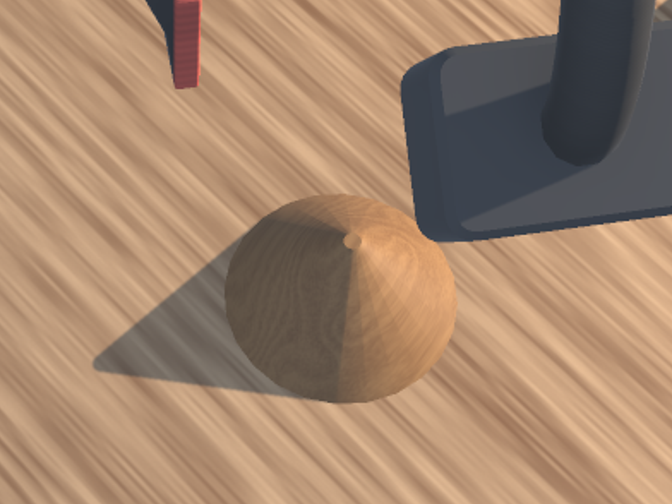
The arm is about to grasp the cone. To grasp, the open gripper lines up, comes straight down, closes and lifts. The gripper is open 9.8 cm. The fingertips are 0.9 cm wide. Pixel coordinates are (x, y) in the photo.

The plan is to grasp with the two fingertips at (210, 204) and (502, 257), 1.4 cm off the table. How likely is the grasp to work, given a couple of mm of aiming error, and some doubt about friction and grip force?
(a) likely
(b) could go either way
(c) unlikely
c
